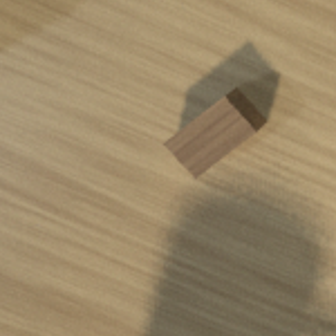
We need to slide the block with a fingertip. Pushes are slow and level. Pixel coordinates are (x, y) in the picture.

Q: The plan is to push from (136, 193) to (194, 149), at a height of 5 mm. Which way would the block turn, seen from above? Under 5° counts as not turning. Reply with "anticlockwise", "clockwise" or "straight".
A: straight

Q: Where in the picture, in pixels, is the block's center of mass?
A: (216, 132)

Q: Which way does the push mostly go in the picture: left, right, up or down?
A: right
